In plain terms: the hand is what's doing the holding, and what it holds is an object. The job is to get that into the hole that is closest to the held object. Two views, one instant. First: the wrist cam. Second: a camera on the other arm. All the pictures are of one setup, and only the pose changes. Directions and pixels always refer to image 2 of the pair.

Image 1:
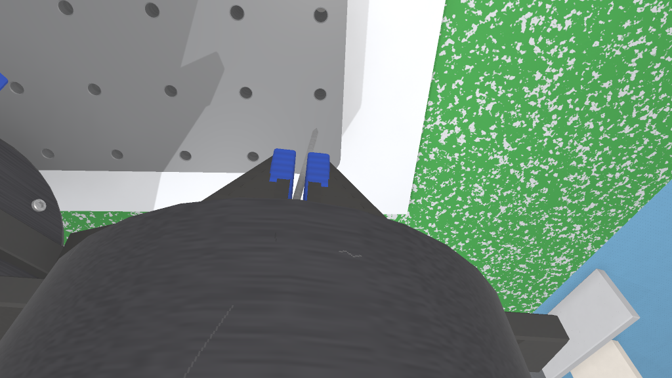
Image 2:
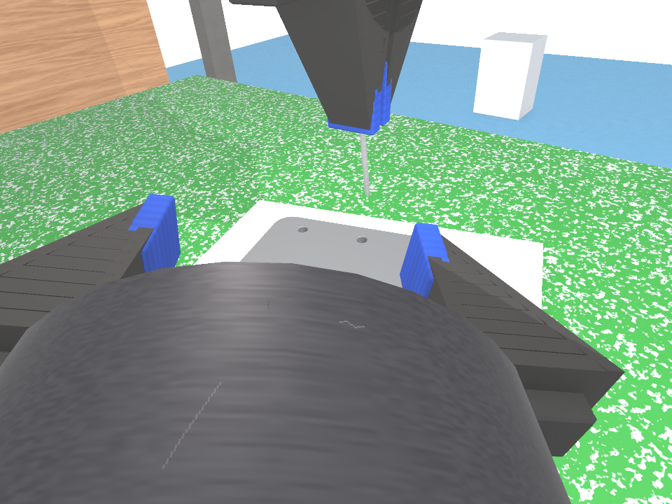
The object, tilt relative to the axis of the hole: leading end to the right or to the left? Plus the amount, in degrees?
Right, 3°
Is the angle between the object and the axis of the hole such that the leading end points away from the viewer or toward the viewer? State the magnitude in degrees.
Away, 6°
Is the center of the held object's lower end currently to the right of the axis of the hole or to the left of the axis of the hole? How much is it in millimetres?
Right, 3 mm
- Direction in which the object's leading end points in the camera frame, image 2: [0.11, 0.74, 0.67]

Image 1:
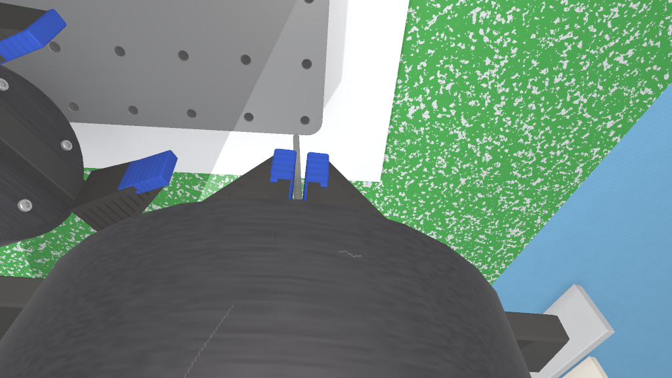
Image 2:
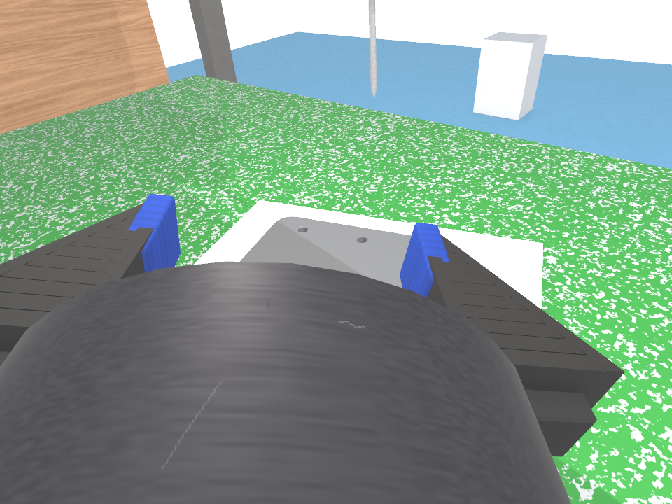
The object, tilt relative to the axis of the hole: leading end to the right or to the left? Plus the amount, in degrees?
Right, 1°
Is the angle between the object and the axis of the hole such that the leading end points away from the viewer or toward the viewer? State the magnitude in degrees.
Toward, 4°
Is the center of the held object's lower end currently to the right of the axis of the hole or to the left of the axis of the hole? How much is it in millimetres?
Right, 6 mm
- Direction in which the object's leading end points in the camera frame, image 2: [0.07, 0.84, 0.53]

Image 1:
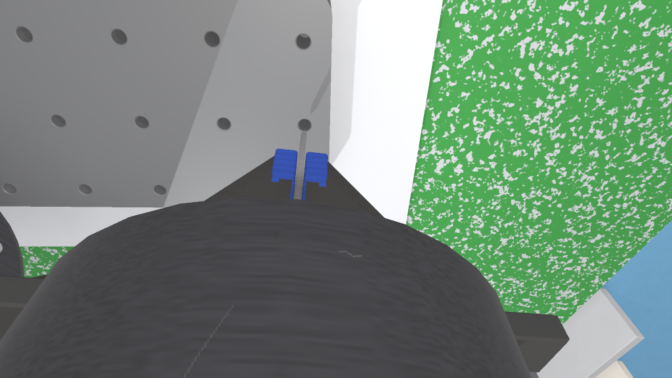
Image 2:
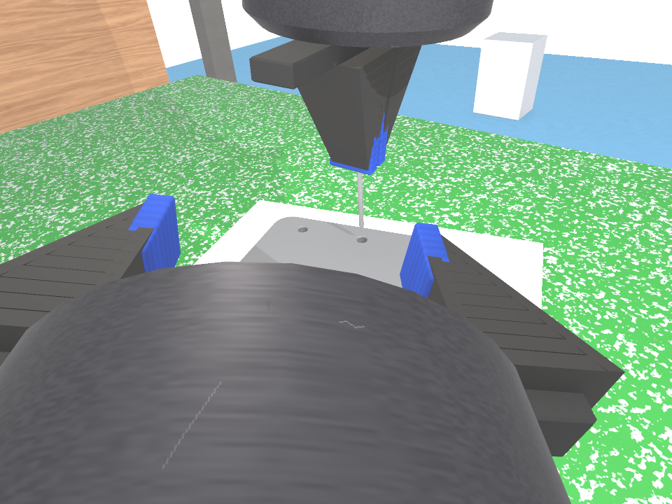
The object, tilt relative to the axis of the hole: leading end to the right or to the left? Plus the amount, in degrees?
0°
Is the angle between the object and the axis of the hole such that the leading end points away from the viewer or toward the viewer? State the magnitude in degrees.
0°
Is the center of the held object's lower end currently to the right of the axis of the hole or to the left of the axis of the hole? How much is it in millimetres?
0 mm
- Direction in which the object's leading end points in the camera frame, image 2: [0.07, 0.80, 0.60]

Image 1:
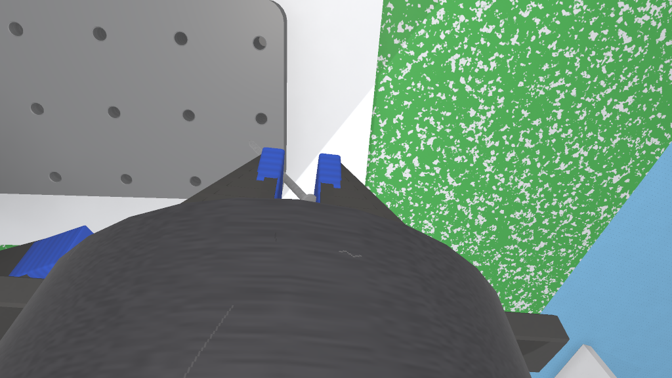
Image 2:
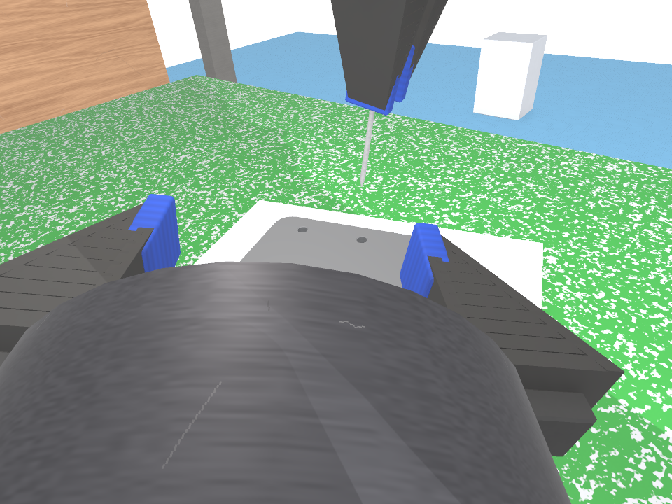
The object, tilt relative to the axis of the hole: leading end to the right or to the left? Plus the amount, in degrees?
Left, 10°
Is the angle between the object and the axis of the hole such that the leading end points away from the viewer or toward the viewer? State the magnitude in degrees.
Toward, 24°
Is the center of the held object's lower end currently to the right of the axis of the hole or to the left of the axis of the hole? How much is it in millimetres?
Right, 1 mm
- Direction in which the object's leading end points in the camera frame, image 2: [-0.13, 0.97, 0.23]
